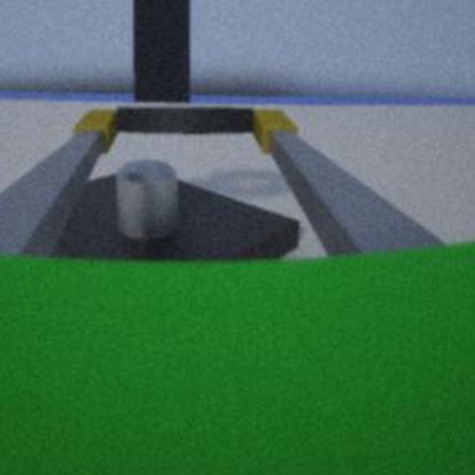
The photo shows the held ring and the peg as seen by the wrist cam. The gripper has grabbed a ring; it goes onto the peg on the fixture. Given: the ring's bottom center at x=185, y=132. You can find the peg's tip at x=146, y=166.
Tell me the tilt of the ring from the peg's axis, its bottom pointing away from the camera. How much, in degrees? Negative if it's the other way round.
-12.6

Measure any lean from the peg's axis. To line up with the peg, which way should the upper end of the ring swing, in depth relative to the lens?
Toward the lens

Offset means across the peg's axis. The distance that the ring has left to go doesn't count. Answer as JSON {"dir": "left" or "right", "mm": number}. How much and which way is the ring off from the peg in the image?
{"dir": "right", "mm": 12.3}

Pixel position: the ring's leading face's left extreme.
x=117, y=131

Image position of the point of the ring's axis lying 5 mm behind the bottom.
x=185, y=116

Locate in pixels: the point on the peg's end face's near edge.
x=145, y=174

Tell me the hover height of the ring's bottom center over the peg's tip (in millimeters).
11.5 mm

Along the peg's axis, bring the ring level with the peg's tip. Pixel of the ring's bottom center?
x=184, y=167

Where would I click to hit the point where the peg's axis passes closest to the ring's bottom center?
x=145, y=131
